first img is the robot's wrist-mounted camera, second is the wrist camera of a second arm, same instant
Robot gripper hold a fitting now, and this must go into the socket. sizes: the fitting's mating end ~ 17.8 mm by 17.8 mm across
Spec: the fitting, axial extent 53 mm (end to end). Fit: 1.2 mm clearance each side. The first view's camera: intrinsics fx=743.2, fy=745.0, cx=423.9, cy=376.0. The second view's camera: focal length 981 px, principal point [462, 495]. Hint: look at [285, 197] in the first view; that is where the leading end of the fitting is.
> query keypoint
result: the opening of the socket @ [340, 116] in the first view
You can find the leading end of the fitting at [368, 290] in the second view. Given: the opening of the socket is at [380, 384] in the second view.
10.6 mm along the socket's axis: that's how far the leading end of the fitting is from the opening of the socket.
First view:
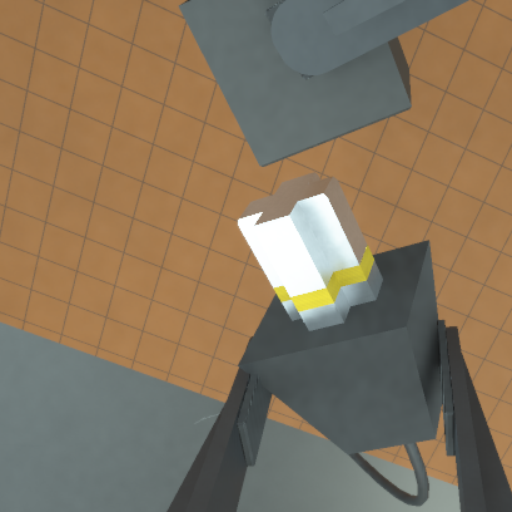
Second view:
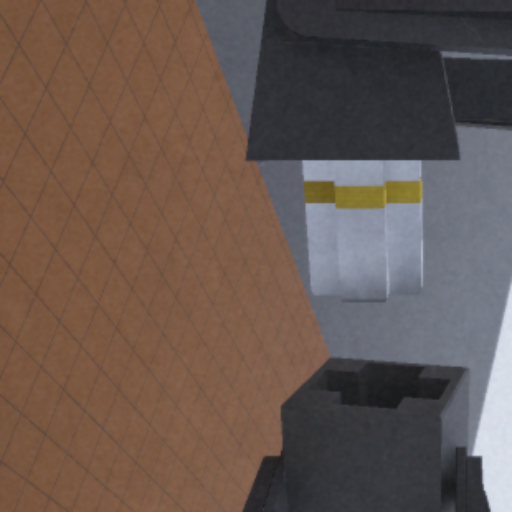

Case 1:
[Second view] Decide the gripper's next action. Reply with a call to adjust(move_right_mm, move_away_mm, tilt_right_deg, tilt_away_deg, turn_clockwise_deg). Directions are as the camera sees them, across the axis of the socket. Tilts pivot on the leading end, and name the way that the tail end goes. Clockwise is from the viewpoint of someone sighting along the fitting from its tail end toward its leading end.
adjust(1.7, -16.6, 1, 0, 11)

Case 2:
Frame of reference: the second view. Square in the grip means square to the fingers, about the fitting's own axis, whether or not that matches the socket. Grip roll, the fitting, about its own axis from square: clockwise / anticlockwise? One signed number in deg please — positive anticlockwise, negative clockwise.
10

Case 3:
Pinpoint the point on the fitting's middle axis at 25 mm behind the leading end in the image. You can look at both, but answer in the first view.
[343, 312]

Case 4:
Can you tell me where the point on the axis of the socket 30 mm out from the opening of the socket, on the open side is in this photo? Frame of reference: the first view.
[409, 277]

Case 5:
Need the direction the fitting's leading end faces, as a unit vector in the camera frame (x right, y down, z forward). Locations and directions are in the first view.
[-0.35, -0.75, -0.56]

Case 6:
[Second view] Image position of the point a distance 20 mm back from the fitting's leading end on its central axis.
[363, 162]

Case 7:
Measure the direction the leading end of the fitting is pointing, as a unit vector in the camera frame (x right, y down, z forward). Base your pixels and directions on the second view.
[0.00, 0.91, 0.42]

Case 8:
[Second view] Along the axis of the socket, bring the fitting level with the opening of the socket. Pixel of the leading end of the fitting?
[369, 352]

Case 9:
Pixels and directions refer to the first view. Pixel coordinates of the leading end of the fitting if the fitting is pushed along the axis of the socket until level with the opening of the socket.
[256, 140]
